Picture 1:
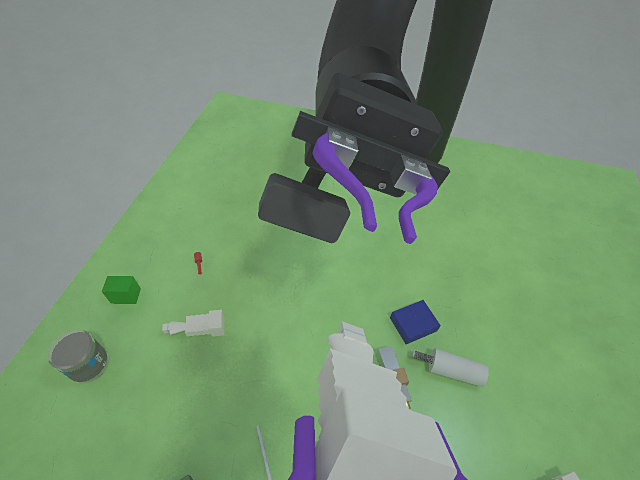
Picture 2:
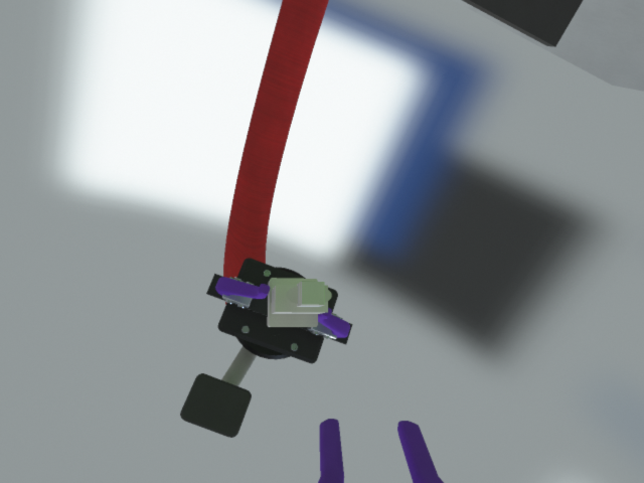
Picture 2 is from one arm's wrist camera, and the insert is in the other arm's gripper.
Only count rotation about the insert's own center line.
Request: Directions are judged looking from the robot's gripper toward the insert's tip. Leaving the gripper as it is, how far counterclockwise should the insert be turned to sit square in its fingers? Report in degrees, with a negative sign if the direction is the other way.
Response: 19
